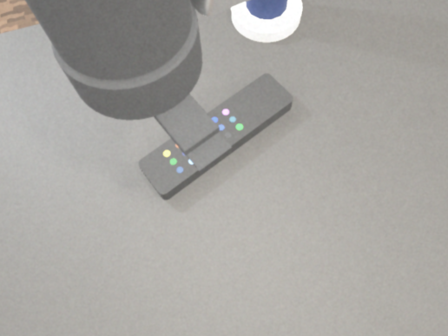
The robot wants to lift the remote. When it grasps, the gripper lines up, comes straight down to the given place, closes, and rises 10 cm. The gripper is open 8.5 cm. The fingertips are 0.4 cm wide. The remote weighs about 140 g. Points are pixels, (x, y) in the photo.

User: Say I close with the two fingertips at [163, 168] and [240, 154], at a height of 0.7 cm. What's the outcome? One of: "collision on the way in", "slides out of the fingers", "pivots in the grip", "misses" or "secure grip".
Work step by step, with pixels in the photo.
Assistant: Way in: a finger hits the remote at [160, 162].
Answer: collision on the way in
